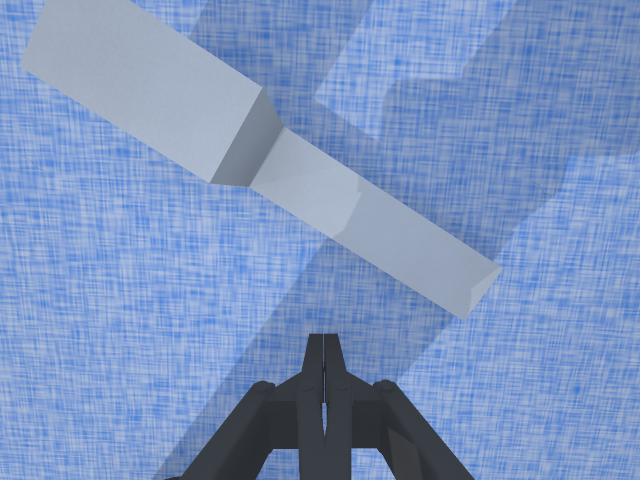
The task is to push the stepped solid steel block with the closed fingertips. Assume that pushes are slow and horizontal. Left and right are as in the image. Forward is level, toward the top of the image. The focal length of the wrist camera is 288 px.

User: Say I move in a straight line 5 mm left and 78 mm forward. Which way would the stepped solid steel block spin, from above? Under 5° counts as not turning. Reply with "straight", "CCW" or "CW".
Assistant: CCW

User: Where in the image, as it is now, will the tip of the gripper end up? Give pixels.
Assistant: [312, 181]
